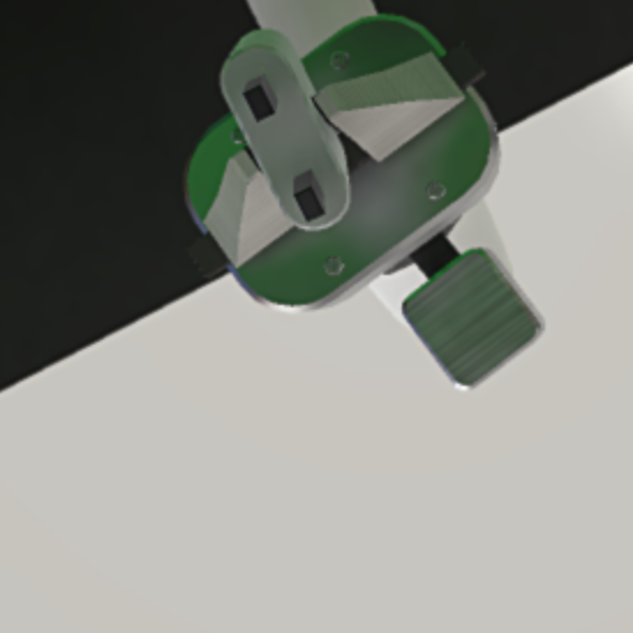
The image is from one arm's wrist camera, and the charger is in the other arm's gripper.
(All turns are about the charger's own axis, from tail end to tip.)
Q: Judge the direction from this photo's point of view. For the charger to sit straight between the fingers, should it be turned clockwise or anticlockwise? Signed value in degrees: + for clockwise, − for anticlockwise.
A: -11

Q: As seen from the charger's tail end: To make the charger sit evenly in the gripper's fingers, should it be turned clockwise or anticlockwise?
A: Clockwise

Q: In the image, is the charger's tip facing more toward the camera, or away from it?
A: Toward

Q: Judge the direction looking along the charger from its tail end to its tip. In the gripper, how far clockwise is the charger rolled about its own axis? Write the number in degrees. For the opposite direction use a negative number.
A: -11
